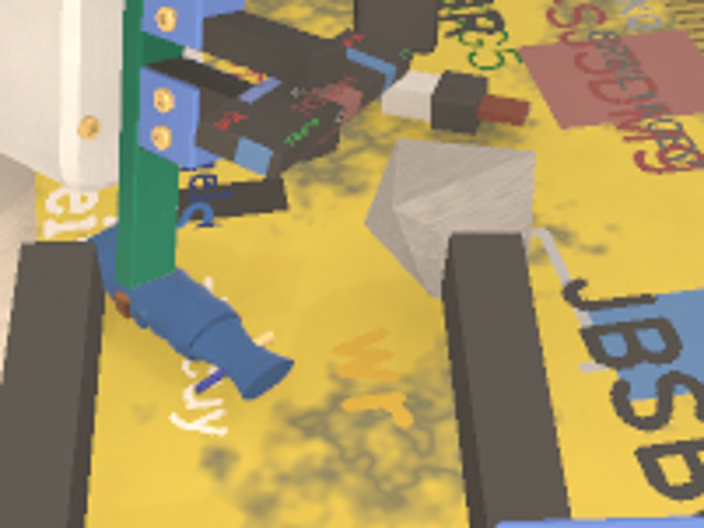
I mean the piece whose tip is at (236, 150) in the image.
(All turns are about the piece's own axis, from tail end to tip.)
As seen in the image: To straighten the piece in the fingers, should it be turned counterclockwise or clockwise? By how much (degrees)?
Counterclockwise, 11°

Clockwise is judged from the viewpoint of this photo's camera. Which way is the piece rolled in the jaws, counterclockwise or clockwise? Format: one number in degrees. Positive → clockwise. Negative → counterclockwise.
11
